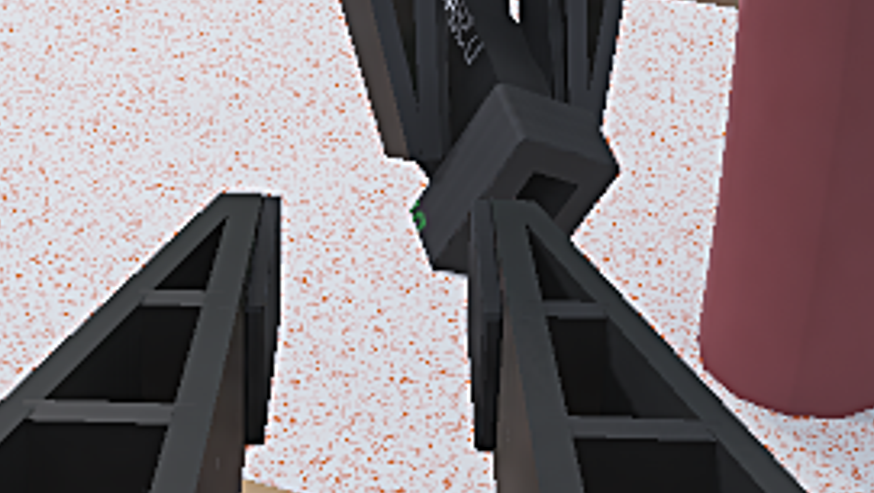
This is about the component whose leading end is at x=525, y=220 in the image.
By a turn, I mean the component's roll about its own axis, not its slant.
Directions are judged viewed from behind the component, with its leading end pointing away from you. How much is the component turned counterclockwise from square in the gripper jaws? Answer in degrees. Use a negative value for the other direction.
25
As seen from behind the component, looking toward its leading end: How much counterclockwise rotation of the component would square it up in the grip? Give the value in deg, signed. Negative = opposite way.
-25
